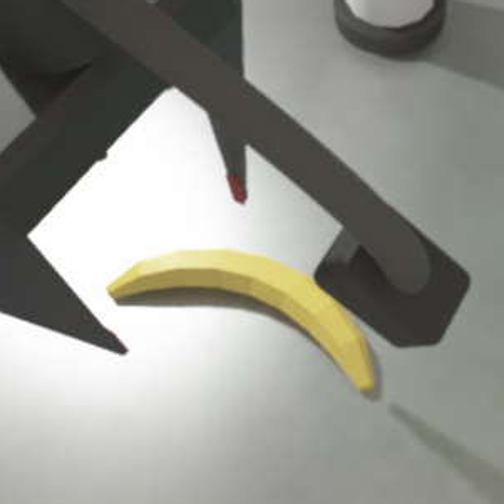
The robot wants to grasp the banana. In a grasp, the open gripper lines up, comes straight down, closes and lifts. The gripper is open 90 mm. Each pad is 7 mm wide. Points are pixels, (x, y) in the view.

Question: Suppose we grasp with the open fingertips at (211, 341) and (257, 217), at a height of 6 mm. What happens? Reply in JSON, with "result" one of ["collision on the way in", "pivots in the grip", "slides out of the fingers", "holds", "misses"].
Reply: {"result": "holds"}
